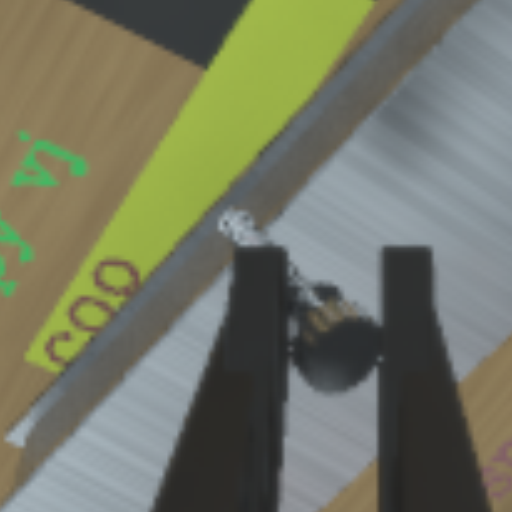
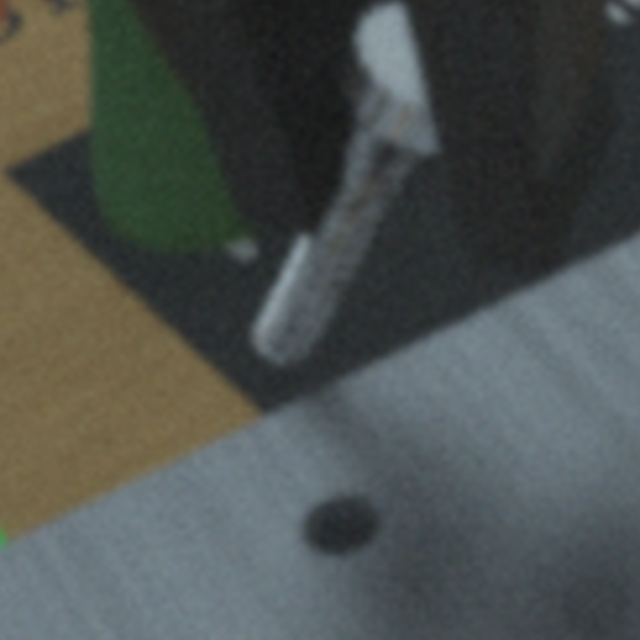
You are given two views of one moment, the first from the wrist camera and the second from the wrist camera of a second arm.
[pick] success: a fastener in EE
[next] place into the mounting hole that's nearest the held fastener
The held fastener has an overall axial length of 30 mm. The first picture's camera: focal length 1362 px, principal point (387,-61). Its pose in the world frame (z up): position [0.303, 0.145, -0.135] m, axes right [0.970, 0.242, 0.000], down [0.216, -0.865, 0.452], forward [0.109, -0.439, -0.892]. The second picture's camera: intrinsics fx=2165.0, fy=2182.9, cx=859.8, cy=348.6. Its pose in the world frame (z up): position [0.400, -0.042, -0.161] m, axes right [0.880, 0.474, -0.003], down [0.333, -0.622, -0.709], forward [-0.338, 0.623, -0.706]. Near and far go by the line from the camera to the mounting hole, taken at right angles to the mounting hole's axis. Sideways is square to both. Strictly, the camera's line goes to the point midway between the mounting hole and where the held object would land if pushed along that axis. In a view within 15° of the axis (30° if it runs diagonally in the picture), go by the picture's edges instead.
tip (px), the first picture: (234,219)
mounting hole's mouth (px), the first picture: (322,298)
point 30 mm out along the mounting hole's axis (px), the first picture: (310,486)
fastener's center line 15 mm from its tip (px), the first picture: (285,282)
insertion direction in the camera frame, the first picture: [0.00, -0.45, 0.89]
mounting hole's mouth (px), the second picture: (341,524)
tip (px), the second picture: (280,343)
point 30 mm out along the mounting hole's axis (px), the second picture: (251,183)
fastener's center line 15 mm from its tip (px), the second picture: (350,210)
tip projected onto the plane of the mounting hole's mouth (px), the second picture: (283,356)
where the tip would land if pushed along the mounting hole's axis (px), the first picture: (235,212)
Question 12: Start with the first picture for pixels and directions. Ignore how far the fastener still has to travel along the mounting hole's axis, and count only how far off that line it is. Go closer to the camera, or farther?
Farther.
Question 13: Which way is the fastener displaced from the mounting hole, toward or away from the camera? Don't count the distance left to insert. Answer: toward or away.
toward
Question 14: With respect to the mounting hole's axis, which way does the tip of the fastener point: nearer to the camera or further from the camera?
further
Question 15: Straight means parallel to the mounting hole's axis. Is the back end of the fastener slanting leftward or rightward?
It slants rightward.
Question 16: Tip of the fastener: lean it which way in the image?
Right
